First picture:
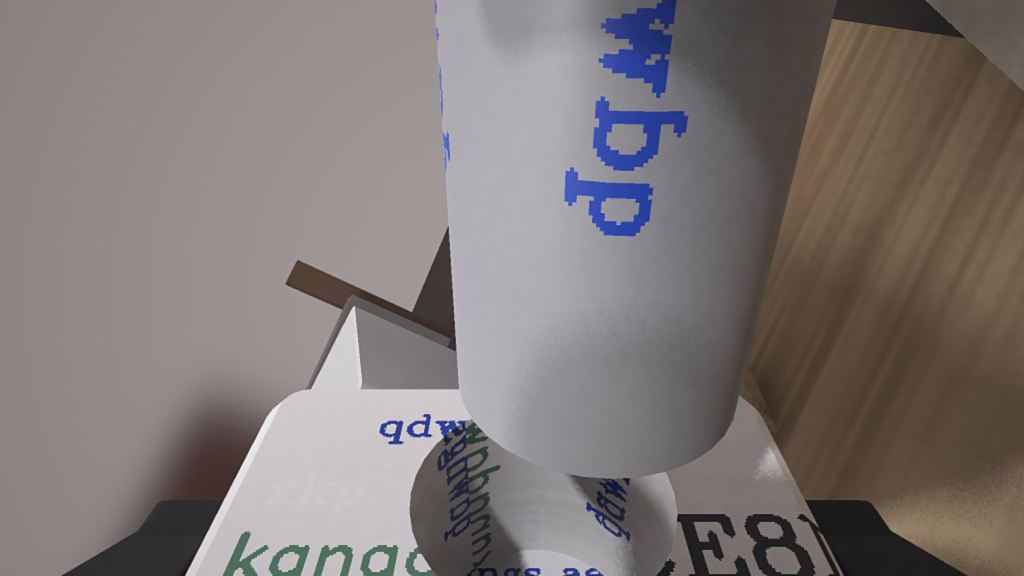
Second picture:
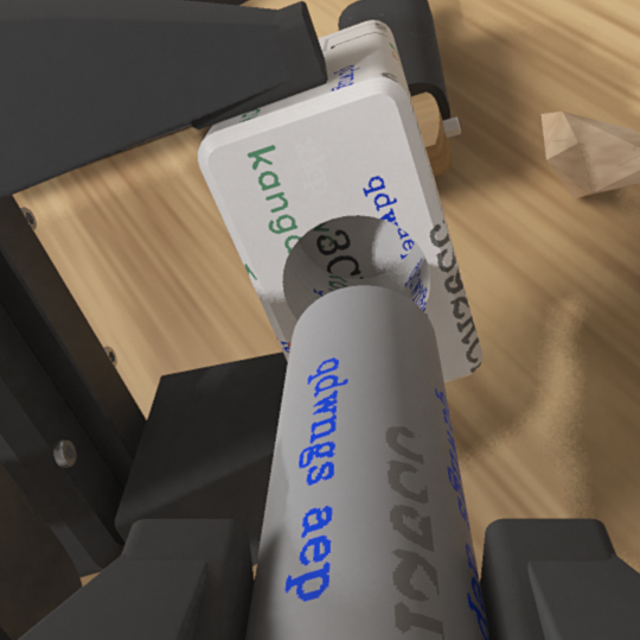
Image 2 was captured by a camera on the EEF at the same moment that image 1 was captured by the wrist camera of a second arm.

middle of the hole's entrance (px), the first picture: [542, 492]
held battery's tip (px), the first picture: [594, 377]
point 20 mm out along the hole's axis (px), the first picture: [549, 301]
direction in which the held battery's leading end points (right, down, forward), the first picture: [0.00, 0.86, 0.51]
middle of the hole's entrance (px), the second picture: [356, 284]
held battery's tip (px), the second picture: [363, 348]
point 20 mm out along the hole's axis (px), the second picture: [355, 354]
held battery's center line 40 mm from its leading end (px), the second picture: [366, 578]
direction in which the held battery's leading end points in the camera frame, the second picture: [0.02, -0.49, 0.87]
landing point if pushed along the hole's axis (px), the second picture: [363, 303]
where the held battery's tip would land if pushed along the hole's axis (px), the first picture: [584, 492]
